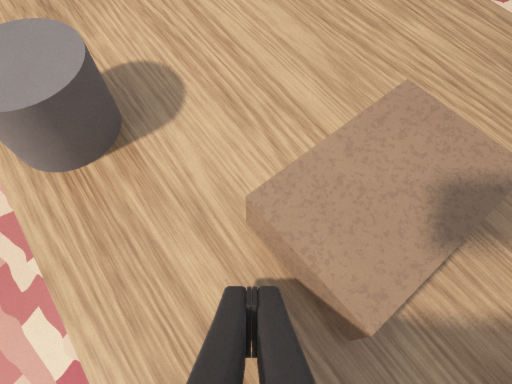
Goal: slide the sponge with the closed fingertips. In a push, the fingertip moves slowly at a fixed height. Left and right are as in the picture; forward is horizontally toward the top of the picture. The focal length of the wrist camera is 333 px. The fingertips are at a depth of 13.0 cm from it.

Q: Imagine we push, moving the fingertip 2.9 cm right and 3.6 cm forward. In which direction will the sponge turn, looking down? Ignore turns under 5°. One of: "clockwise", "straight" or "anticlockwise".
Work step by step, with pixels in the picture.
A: The push goes from (251, 310) to (318, 224).
In the picture, it goes mostly up.
The center of mass is at (381, 197). Projected to the push's height, it's at (378, 201).
The push's line passes left of the center of mass.
Pushing up, left of the center of mass, turns it clockwise.
Answer: clockwise
